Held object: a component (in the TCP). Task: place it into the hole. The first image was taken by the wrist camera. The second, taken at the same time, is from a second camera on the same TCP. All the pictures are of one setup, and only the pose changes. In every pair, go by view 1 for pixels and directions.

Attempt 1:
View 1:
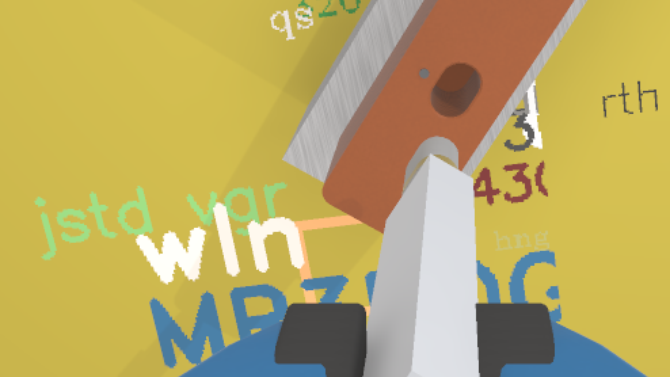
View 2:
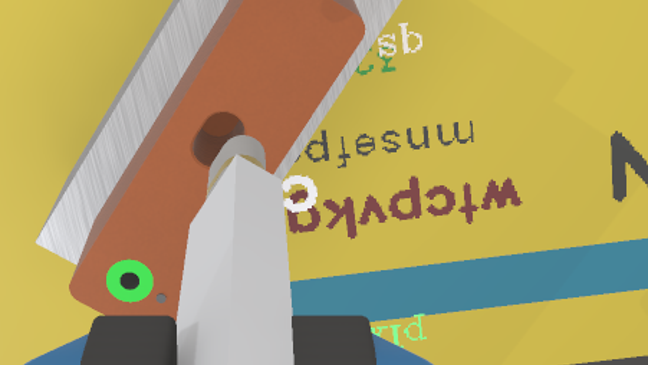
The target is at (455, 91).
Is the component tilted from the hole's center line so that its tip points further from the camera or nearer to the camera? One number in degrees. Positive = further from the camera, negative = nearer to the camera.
0.3
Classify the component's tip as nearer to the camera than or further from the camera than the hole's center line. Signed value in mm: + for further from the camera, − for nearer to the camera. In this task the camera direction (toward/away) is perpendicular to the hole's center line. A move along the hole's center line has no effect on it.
5.6
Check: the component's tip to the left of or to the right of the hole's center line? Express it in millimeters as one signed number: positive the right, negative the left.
-4.2
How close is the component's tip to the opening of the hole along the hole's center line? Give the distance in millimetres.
23.5 mm

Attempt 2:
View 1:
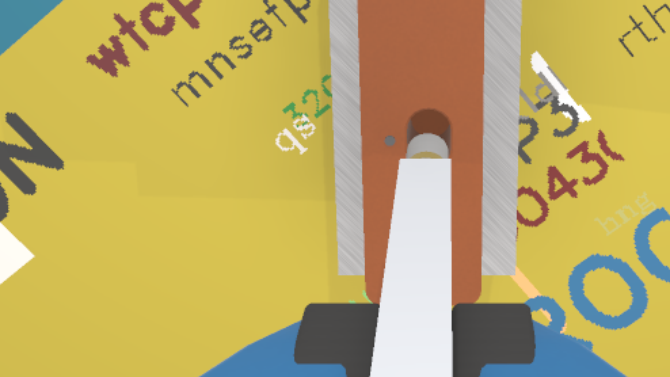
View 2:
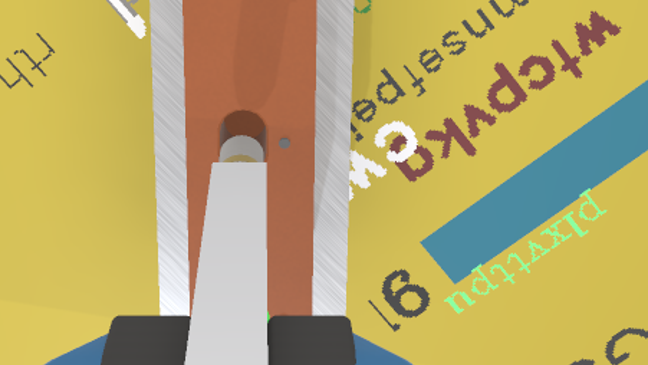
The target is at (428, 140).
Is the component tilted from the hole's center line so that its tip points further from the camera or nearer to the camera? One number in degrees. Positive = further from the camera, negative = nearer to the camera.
0.0
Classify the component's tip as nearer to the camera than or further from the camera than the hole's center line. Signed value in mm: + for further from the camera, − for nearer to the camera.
0.0
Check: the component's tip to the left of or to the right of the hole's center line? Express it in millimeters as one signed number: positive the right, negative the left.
0.0
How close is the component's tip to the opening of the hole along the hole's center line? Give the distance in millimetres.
8.5 mm

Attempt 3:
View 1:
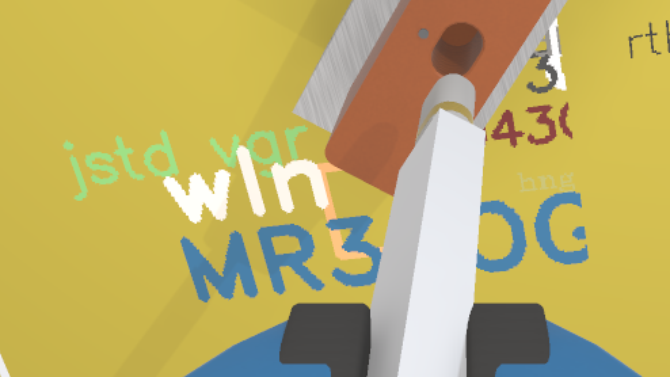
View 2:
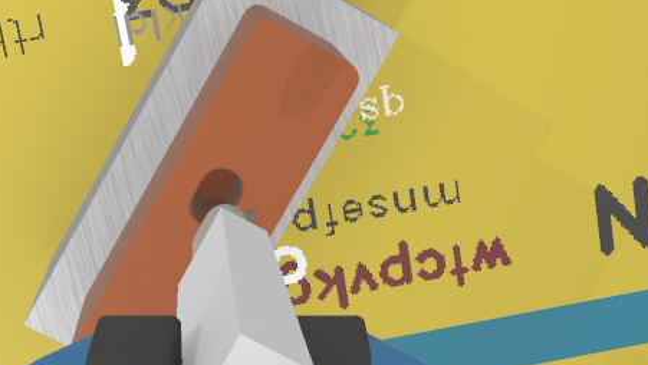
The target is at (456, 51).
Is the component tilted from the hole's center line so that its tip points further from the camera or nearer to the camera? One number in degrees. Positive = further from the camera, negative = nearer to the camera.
-6.4
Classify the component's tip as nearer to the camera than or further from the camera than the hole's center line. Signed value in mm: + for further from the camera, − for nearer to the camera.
0.2
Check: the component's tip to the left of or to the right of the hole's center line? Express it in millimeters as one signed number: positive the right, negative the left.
-0.1
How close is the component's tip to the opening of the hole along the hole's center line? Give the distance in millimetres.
19.8 mm

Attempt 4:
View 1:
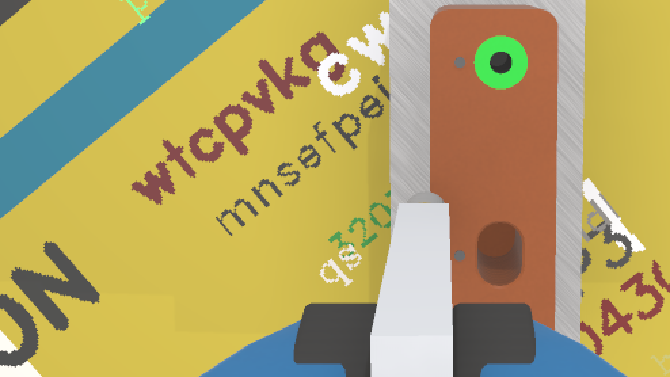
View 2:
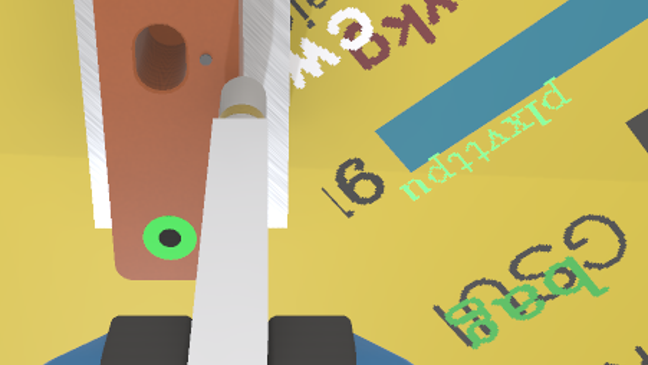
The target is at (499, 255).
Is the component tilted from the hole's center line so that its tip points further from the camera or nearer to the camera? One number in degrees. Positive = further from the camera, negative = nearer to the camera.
1.4
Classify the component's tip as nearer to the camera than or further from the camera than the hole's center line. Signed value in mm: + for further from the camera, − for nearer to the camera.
-7.8
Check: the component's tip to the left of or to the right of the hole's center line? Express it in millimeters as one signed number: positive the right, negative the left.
-13.2
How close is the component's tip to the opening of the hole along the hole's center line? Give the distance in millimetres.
0.3 mm
